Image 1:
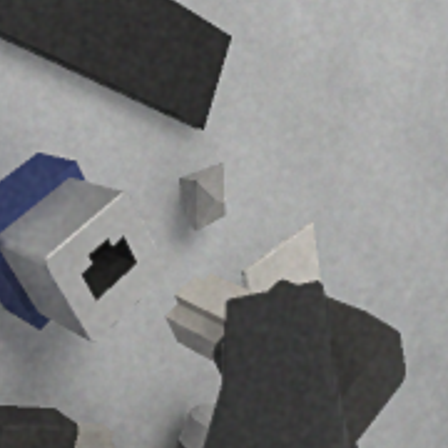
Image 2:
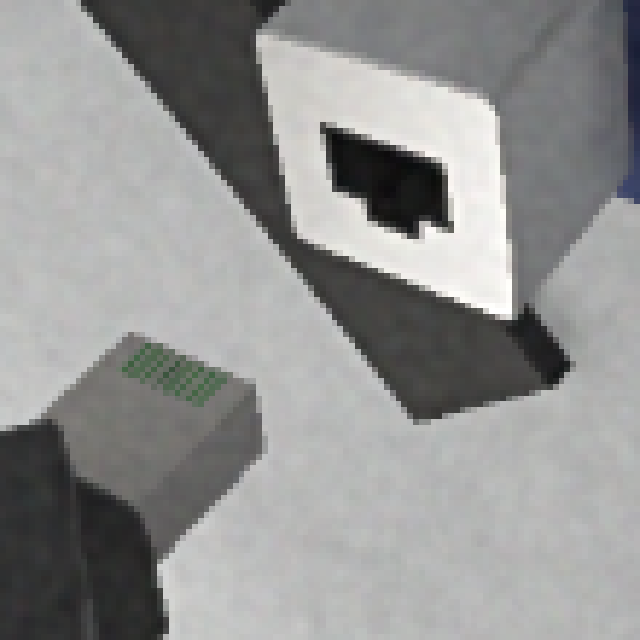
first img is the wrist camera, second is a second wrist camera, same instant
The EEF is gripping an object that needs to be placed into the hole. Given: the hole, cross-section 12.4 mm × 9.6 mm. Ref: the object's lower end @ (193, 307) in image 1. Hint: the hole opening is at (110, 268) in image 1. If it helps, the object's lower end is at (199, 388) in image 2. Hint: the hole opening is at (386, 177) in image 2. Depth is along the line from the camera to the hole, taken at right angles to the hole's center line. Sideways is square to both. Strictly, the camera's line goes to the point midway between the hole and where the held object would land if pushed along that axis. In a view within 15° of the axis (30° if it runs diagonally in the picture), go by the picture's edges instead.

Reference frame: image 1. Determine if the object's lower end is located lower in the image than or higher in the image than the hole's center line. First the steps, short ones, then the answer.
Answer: Tip at (193, 307), hole at (110, 268)
Gap along the axis ≈ 25.7 mm
Pushed straight in, it lands at (105, 271)
Its miss has a component of 4.8 px down in the image
Scale that way ≈ 4.96 px/mm
Offset = 4.8 / 4.96 = 1.0 mm
Final answer: Lower
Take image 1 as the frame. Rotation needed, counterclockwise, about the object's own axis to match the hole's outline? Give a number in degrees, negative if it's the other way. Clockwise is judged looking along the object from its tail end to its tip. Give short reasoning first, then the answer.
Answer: Across its tip, its midline runs from (170, 328) to (215, 286)
Matched to the hole, that would run from (170, 328) to (214, 286)
So it's rolled about 0°
Final answer: 0
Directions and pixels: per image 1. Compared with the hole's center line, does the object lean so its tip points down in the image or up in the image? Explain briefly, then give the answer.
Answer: Tip at (193, 307)
30 mm back along its center line: (330, 372)
If it were straight, that would be at (332, 359)
The difference has a component of 13.7 px down in the image
At about 6.74 px/mm, that's 13.7 / 6.74 = 2.0 mm
Its tail end leans asin(2.0 / 30) = 4° that way, so its tip points up in the image
Final answer: Up
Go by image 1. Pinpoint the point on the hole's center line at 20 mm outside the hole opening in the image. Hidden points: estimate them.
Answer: (176, 294)
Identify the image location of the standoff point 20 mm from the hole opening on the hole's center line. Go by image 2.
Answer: (234, 333)
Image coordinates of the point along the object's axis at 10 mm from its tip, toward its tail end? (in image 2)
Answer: (111, 475)
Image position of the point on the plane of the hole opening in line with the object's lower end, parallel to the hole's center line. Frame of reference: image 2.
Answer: (398, 182)
